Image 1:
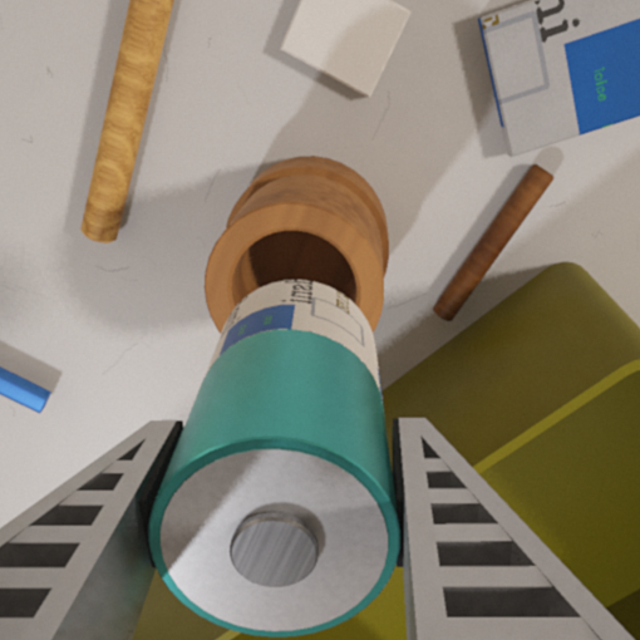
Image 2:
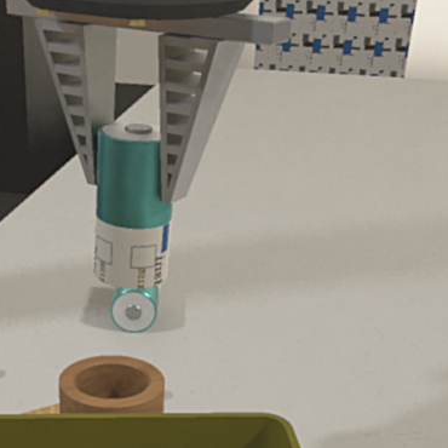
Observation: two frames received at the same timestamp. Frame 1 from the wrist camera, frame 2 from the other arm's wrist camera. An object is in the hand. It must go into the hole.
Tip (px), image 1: (298, 353)
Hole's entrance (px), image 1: (294, 293)
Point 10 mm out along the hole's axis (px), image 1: (289, 308)
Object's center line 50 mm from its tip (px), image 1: (274, 546)
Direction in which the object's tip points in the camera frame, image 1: [-0.02, -0.43, 0.90]
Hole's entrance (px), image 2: (111, 379)
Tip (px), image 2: (130, 274)
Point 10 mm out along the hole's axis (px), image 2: (111, 355)
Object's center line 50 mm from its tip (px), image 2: (138, 130)
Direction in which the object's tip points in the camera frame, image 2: [-0.05, 0.84, 0.54]
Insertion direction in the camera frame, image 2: [-0.02, 0.85, 0.52]
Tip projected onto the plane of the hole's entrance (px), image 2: (128, 379)
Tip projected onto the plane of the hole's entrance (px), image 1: (315, 276)
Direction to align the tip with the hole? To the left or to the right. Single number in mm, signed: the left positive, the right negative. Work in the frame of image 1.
3.7
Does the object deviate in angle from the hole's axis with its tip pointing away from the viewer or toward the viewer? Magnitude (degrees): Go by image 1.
Away, 1°
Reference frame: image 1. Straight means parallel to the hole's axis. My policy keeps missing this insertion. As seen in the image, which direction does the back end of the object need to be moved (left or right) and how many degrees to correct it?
Left, 2 degrees
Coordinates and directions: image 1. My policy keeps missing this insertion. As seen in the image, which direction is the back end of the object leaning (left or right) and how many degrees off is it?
Right, 2 degrees
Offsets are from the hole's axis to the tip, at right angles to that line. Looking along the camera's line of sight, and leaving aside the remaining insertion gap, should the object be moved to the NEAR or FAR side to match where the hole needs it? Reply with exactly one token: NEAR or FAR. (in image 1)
FAR
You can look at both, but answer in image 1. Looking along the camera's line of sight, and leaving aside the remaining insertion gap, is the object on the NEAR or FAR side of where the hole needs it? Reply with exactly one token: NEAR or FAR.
NEAR
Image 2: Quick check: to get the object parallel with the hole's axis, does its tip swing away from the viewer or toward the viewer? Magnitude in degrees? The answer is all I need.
Toward, 1°
